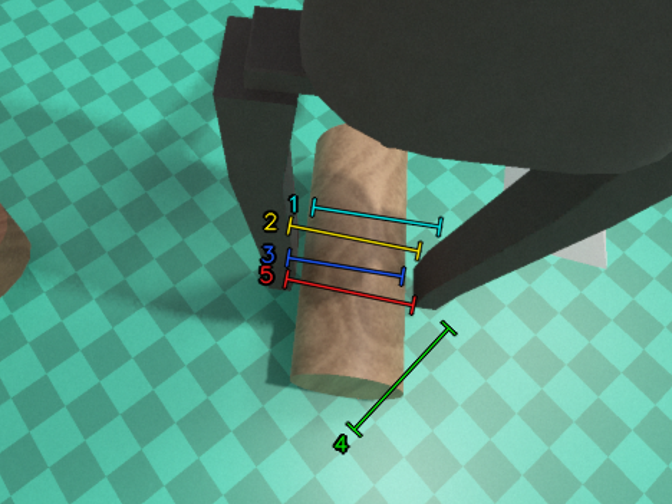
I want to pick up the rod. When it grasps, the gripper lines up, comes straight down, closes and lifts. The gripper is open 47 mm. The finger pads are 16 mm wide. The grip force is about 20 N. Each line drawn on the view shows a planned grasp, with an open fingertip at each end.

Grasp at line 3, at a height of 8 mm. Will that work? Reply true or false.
true
